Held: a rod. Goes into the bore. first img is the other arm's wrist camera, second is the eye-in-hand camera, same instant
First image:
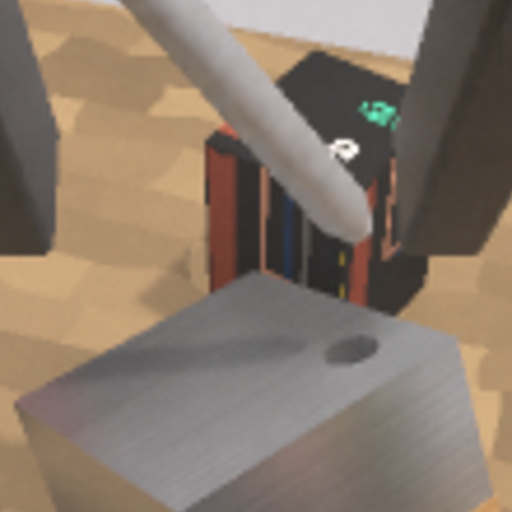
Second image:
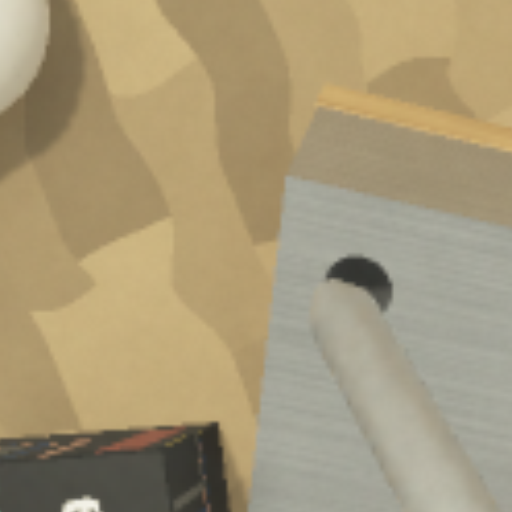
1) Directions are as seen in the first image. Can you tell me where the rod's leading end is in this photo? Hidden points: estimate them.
(361, 232)
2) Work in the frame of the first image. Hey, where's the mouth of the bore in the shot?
(350, 350)
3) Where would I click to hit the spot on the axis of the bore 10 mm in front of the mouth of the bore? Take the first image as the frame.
(336, 298)
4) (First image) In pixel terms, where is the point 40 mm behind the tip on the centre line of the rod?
(202, 47)
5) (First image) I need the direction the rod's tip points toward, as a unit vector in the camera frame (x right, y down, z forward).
[0.61, 0.63, 0.48]
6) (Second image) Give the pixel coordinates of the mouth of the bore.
(358, 289)
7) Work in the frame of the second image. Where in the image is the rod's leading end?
(330, 296)
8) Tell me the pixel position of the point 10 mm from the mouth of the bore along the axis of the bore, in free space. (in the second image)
(349, 319)
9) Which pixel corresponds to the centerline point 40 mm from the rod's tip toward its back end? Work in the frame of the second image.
(441, 493)
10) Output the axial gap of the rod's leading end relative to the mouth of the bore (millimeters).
22.6 mm
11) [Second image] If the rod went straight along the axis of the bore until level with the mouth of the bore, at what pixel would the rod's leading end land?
(352, 228)
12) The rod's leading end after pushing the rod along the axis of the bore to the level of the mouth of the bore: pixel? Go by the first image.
(392, 357)
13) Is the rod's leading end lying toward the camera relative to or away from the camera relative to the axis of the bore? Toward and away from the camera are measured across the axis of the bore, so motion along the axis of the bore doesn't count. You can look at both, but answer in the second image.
toward
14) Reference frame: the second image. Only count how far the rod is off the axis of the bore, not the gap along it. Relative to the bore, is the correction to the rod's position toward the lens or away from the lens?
Away from the lens
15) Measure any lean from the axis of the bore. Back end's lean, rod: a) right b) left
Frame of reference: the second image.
a
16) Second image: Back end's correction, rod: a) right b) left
b
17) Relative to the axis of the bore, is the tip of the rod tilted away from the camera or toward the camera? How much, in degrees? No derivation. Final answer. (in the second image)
0°
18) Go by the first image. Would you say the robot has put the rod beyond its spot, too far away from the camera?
No
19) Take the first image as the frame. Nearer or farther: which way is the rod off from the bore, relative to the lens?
Nearer
